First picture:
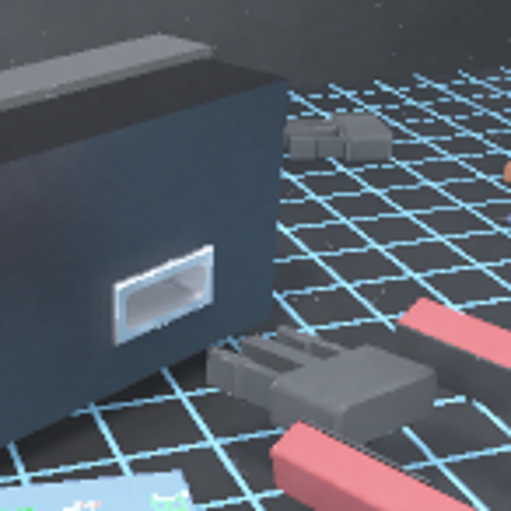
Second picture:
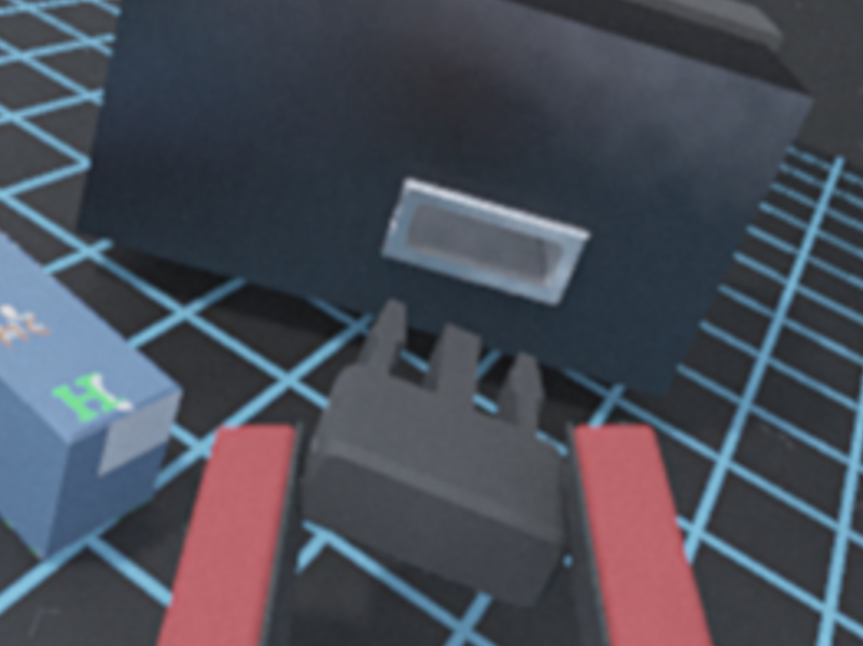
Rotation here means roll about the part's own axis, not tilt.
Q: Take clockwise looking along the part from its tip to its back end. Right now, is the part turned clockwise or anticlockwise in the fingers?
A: anticlockwise
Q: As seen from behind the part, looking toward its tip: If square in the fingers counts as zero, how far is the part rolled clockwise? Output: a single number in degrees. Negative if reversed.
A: +22
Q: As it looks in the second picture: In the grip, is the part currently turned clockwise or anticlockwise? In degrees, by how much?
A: 22° clockwise
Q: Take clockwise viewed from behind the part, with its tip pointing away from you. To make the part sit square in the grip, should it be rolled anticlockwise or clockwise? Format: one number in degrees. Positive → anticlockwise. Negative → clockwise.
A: +22
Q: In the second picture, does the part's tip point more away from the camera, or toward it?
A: away
